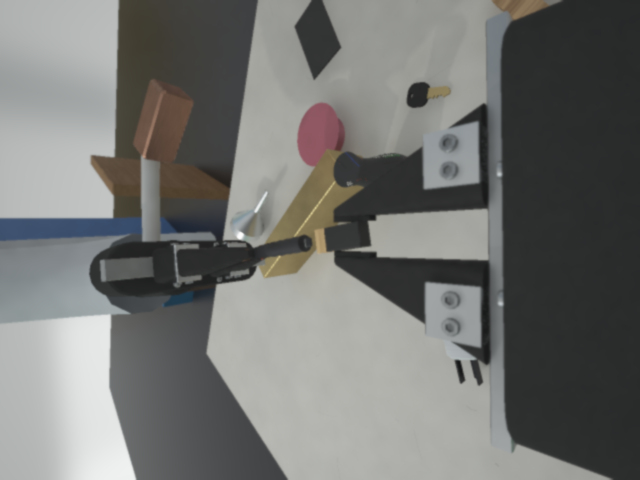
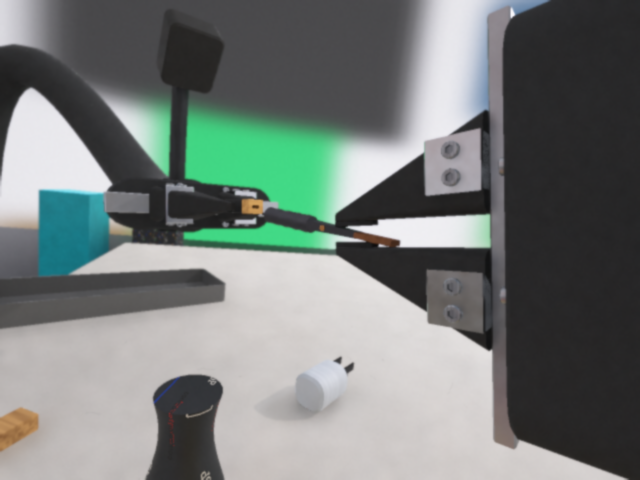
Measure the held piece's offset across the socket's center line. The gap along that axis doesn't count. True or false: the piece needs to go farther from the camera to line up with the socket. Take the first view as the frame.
False
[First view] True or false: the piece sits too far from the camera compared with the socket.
True
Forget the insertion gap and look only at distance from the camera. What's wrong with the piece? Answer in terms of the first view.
Too far from the camera.
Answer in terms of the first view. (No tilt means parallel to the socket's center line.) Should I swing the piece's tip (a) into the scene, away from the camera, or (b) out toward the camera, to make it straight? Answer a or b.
a
